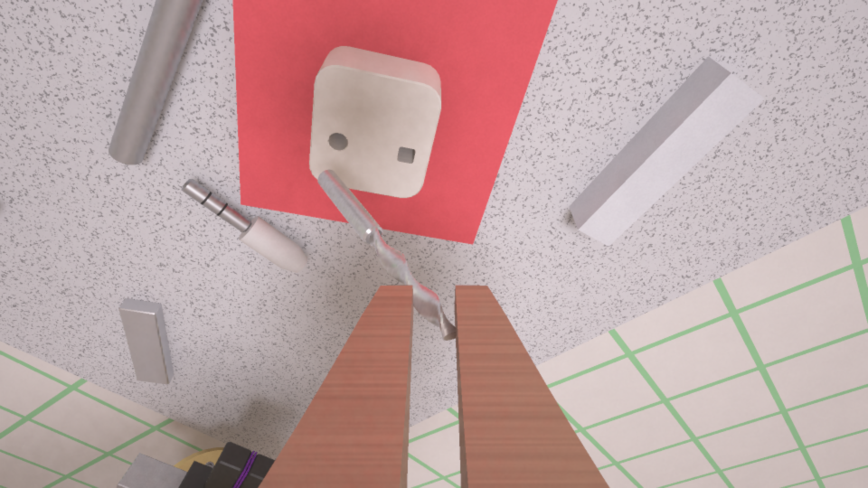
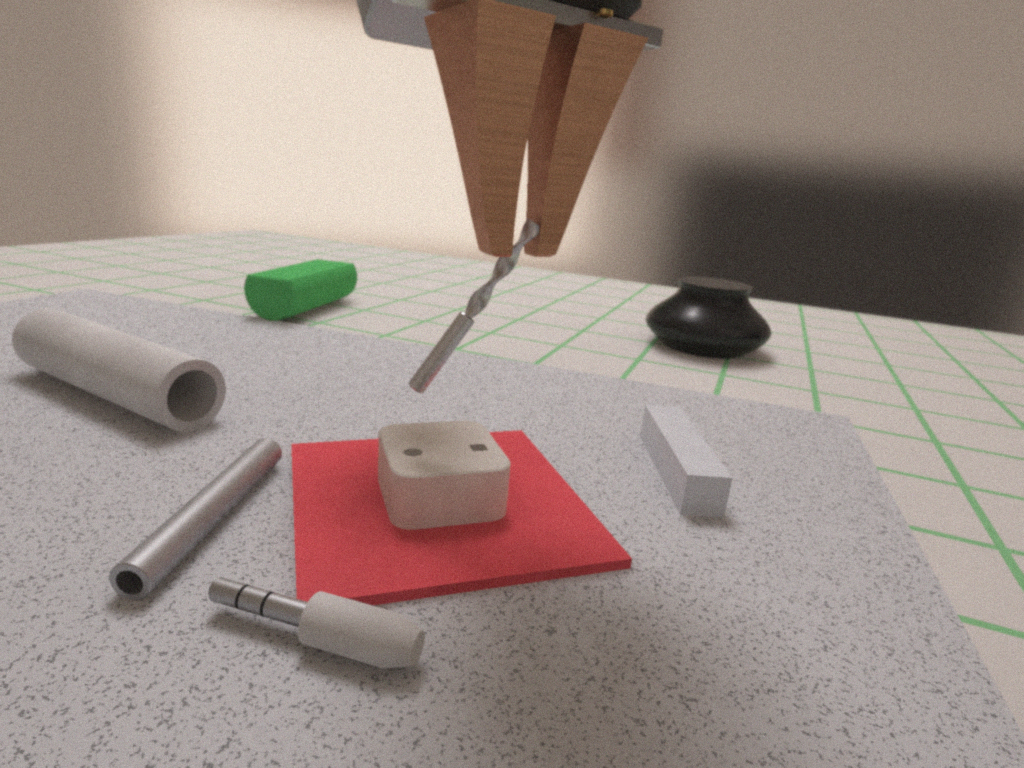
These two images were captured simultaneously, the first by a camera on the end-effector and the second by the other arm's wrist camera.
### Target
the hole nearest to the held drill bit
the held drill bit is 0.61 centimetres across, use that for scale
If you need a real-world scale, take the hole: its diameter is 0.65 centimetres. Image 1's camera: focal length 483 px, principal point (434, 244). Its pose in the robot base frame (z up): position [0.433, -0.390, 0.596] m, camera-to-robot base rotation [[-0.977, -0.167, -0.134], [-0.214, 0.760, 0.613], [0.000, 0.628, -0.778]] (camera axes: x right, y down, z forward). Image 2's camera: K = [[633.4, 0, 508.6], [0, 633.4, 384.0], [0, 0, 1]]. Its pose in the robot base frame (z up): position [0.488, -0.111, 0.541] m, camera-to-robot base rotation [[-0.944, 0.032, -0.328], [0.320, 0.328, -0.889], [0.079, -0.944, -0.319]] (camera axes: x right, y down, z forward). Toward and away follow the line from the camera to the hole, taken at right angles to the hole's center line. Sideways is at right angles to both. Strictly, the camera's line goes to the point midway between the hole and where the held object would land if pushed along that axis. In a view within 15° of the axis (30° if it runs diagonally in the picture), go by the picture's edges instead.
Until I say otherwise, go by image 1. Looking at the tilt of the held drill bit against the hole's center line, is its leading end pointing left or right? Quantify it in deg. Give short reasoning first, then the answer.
Leading end at (326, 177)
50 mm back along its center line: (412, 285)
If it were straight, that would be at (287, 293)
The difference has a component of 117.9 px right
At about 4.29 px/mm, that's 117.9 / 4.29 = 27.5 mm
Its back end leans asin(27.5 / 50) = 33° that way, so its leading end points left
Answer: Left, 33°
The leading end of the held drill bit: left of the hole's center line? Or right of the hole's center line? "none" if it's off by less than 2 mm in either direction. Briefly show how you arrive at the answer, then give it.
Leading end at (326, 177), hole at (337, 142)
Gap along the axis ≈ 23.0 mm
Pushed straight in, it lands at (337, 142)
Its miss has a component of 0.0 px left
Scale that way ≈ 3.03 px/mm
Offset = 0.0 / 3.03 = 0.0 mm
Answer: none
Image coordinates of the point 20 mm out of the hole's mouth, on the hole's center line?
(327, 172)
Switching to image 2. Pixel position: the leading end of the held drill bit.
(414, 389)
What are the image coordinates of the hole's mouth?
(412, 451)
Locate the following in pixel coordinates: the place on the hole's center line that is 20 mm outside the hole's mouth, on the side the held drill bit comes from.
(414, 397)
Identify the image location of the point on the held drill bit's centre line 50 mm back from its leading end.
(503, 267)
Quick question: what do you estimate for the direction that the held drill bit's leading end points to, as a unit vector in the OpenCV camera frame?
[-0.59, 0.80, 0.07]
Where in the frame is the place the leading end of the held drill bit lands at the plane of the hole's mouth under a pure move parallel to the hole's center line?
(412, 451)
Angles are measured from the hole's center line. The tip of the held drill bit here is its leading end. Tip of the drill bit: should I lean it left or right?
Right.
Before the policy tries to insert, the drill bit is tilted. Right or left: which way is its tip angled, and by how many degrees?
Left, 33 degrees
